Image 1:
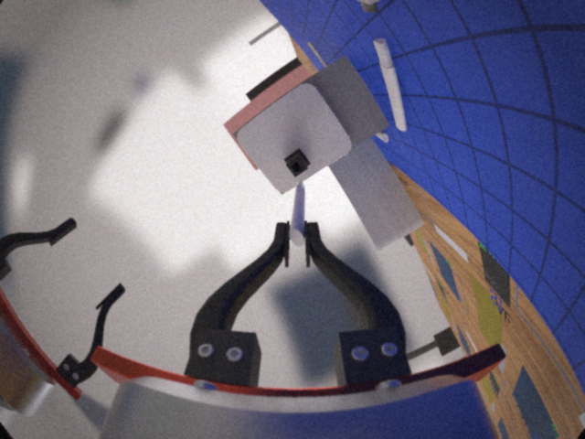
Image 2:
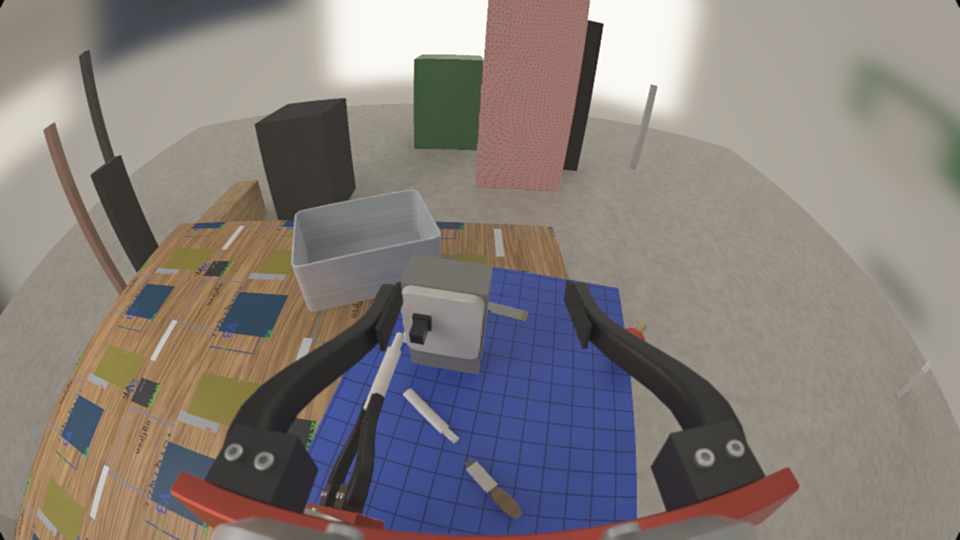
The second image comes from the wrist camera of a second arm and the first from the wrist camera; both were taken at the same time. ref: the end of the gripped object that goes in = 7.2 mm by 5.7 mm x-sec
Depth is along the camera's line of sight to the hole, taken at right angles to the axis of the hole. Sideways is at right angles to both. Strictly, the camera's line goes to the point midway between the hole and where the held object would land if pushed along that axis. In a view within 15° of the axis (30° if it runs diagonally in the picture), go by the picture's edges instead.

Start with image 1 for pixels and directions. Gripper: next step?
Roll the gripped object 10.8 degrees anticlockwise, as seen from its rear end. Move the gripped object 3.7 mm to the left and 13.0 mm nearer to the camera. Then slide it straight in.
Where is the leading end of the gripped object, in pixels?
x=301, y=183
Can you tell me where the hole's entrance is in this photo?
x=296, y=167
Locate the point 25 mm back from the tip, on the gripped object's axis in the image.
x=300, y=197
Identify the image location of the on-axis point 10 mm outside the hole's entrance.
x=296, y=170
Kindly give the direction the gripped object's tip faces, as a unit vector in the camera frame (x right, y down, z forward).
[0.06, -0.48, 0.88]
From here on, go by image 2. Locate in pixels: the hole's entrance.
x=416, y=339
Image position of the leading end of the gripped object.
x=400, y=335
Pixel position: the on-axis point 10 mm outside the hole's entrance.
x=413, y=348
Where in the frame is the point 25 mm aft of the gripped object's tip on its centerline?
x=391, y=358
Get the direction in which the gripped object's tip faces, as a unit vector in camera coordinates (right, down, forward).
[0.15, -0.61, 0.78]
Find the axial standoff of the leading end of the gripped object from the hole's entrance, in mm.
2.2
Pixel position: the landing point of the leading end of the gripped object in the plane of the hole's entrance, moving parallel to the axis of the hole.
x=401, y=333
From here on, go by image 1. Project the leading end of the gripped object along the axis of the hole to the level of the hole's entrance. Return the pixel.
x=301, y=183
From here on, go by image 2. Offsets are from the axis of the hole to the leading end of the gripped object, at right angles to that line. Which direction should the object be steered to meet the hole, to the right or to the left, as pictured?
It should be steered to the right.
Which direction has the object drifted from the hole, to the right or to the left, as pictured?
It has drifted to the left.
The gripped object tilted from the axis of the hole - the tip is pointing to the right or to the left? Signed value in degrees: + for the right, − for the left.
+1.0
